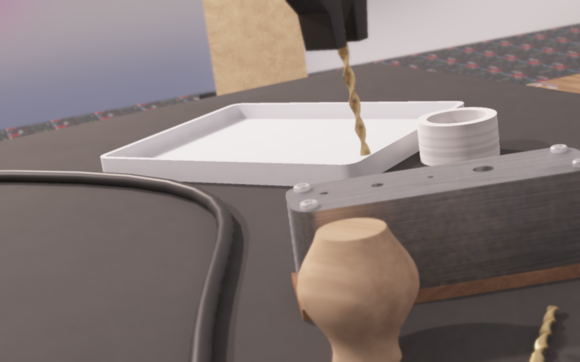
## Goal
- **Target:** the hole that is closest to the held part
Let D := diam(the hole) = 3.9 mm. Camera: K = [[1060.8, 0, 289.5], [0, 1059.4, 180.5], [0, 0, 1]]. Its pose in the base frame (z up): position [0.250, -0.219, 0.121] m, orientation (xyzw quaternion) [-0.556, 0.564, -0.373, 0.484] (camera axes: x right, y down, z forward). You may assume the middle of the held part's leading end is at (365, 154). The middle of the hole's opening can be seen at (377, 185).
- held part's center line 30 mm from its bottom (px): (346, 63)
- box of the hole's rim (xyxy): [371, 183, 383, 186]
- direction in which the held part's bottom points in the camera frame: [0.22, 0.88, 0.43]
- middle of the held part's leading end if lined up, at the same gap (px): (373, 149)
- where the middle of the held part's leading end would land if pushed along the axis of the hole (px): (369, 190)

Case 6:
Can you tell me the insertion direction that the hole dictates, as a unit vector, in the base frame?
[0.00, 0.00, -1.00]

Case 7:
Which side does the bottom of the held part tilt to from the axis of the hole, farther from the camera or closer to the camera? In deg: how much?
farther, 11 deg

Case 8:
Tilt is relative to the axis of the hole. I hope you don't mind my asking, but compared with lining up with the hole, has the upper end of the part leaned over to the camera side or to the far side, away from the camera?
Camera side

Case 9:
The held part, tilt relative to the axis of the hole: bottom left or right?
right

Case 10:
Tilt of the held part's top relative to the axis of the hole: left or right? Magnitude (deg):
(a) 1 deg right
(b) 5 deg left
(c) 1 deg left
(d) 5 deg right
b

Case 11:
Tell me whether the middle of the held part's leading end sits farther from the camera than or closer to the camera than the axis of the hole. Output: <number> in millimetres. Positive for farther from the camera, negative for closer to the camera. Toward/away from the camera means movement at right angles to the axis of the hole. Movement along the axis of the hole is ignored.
-5.3

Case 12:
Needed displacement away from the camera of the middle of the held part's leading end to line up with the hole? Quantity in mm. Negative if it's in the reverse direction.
5.3

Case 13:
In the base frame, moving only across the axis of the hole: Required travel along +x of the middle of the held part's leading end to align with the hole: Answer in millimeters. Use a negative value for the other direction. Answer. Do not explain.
5.4

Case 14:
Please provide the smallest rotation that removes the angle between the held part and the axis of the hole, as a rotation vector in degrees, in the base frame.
[5, 12, 0]
